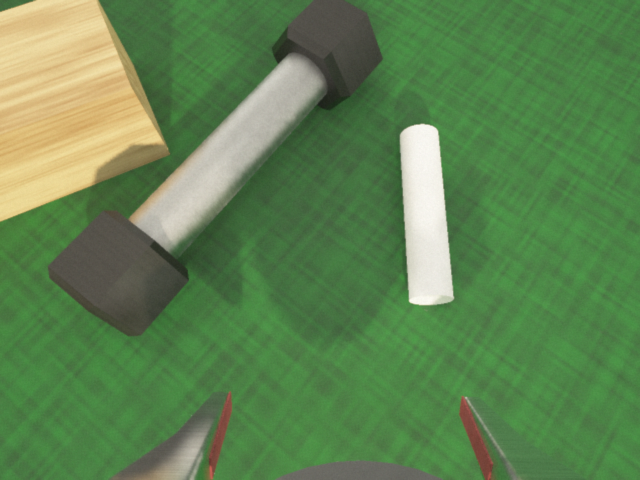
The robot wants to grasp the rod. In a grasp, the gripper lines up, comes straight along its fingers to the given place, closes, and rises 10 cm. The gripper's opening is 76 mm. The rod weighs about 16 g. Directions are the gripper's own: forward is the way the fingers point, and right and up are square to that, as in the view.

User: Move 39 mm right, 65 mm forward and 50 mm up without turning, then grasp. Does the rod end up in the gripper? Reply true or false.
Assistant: true

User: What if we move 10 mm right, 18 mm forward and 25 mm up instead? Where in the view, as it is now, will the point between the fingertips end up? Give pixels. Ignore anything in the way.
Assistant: (373, 310)
